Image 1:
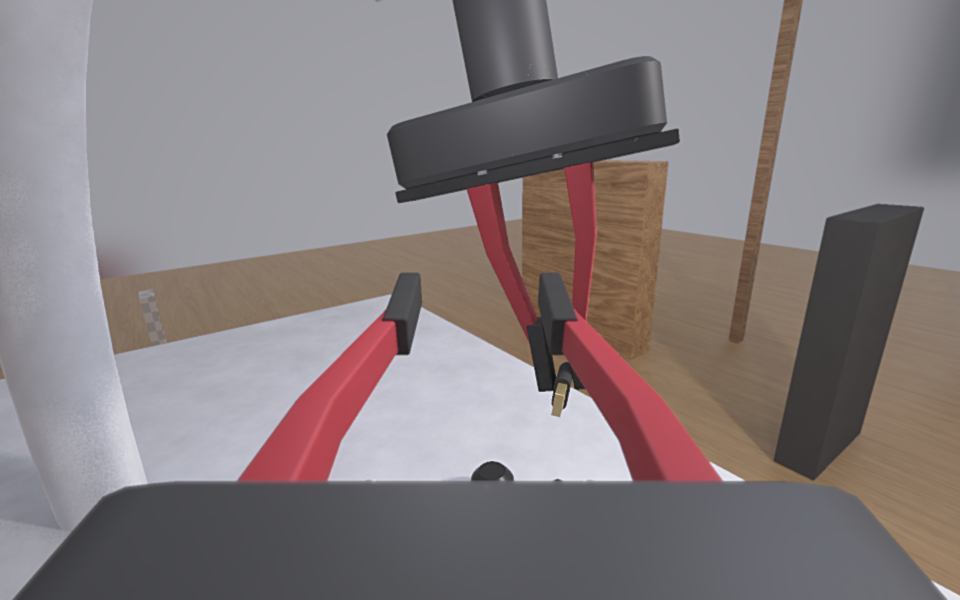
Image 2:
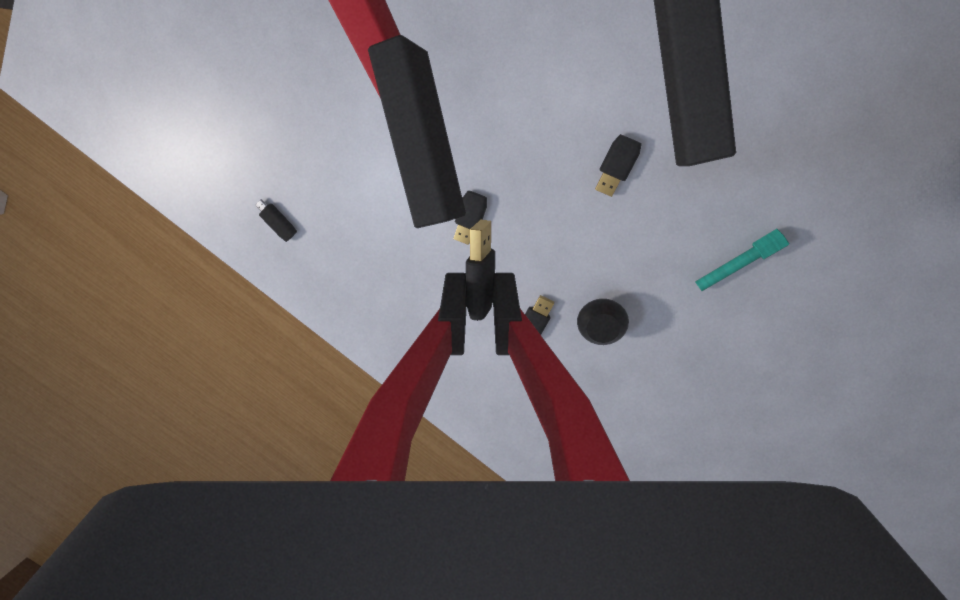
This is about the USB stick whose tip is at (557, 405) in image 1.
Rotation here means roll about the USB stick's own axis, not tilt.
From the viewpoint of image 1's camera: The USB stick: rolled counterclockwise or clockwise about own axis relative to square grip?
clockwise
